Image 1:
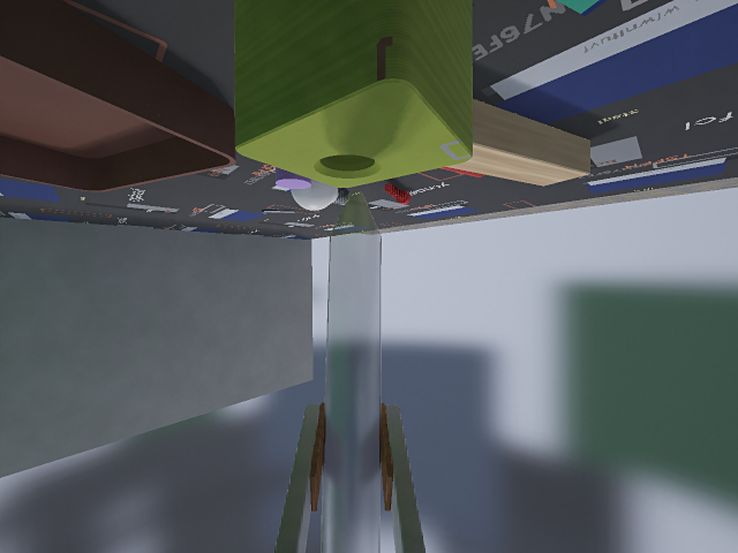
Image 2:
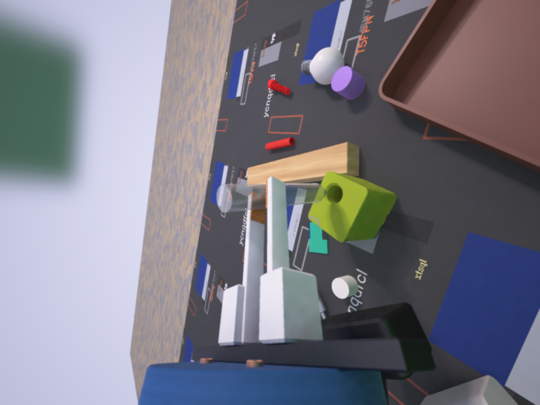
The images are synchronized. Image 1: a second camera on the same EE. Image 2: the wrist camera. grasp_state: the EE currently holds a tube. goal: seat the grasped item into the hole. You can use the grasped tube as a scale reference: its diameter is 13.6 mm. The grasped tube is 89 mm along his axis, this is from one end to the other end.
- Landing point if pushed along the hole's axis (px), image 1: (356, 171)
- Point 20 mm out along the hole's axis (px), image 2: (316, 192)
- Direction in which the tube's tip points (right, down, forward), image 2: [0.72, -0.06, 0.69]
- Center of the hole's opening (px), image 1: (347, 168)

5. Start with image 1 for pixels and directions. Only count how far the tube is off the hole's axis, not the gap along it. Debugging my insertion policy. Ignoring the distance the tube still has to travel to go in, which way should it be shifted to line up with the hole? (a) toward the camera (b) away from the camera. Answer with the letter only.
a

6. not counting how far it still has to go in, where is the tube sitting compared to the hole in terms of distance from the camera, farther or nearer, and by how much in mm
farther, 2 mm

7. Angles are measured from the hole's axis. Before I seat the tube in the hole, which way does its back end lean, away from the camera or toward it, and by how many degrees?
Toward the camera, by 8 degrees.

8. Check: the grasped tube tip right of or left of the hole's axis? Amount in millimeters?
2 mm right

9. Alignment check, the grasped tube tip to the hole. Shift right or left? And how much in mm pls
2 mm left
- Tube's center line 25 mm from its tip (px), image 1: (354, 285)

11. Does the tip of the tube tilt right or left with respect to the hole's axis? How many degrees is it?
1 deg right
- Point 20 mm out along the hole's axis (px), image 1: (348, 244)
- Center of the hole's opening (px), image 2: (333, 194)
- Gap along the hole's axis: 6 mm
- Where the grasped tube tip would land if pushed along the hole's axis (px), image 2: (330, 193)
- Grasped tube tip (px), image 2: (325, 192)
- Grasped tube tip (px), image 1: (356, 193)
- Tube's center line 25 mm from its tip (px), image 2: (304, 193)

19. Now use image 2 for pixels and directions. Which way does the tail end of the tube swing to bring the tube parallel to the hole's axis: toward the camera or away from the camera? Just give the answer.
Away
